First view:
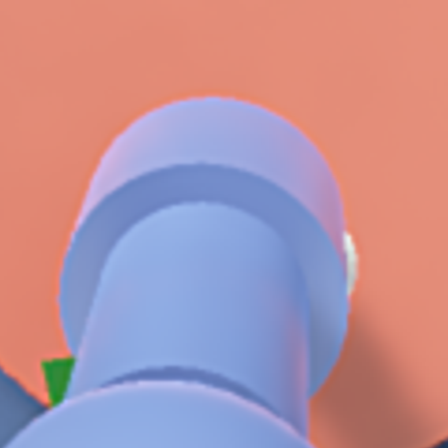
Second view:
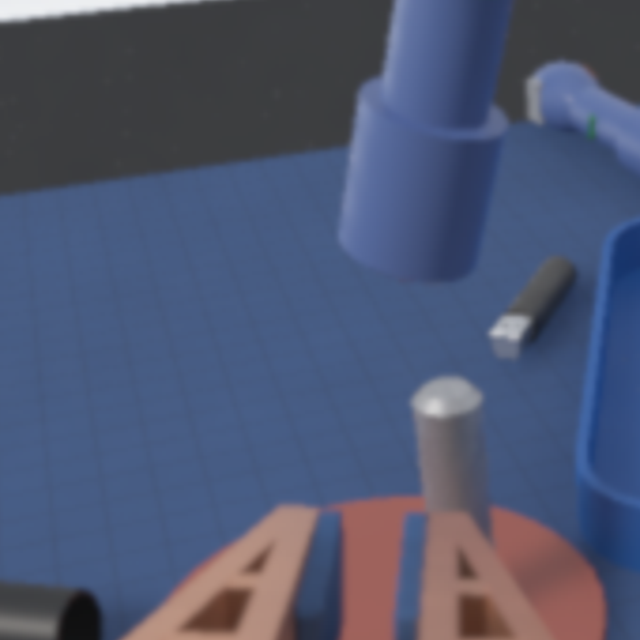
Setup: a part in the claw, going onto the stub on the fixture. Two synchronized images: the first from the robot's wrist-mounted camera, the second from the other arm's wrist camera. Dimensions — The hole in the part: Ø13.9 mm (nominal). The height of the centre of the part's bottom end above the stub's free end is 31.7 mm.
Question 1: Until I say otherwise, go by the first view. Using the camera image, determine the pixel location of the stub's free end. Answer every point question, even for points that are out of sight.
(298, 265)
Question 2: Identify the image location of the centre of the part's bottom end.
(216, 225)
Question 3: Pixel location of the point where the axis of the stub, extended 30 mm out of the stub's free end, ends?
(319, 268)
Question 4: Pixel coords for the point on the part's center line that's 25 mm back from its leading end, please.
(204, 305)
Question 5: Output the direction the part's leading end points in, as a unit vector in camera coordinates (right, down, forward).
[-0.10, -0.41, 0.91]
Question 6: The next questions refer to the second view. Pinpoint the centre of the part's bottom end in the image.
(408, 249)
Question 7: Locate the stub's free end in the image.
(446, 389)
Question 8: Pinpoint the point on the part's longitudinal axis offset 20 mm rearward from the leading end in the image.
(429, 136)
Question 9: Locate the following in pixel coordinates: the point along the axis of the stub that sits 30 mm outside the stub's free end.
(430, 236)
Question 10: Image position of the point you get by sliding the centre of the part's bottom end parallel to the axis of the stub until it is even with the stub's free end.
(427, 415)
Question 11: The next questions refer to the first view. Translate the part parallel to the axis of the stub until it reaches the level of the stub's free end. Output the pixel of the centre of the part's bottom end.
(207, 227)
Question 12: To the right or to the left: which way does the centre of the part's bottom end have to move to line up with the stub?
Right
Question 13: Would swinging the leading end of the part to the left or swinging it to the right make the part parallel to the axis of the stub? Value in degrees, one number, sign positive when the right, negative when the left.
-4.3
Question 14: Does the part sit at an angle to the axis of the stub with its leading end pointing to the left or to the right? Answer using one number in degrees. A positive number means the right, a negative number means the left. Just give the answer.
+4.3
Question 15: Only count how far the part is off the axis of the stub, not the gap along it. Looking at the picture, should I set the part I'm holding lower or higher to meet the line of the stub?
lower
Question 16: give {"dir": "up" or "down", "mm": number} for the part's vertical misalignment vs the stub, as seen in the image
{"dir": "up", "mm": 3.9}
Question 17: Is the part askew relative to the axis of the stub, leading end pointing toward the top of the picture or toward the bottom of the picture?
Up
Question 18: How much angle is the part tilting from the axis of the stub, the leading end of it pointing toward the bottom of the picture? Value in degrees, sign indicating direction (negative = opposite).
-15.5
